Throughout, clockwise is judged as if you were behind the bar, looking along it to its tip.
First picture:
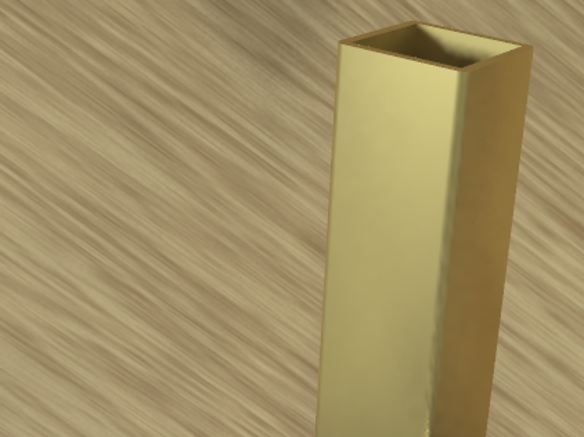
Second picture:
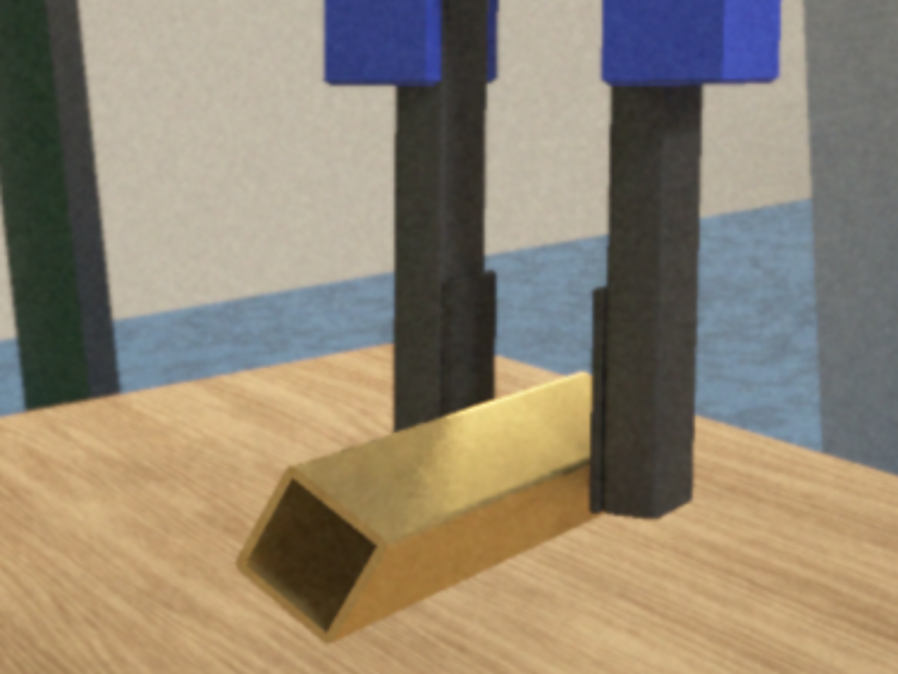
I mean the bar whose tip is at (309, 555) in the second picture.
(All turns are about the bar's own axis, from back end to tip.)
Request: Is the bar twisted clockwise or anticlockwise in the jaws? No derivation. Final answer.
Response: Anticlockwise
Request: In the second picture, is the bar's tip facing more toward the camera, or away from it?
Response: Toward
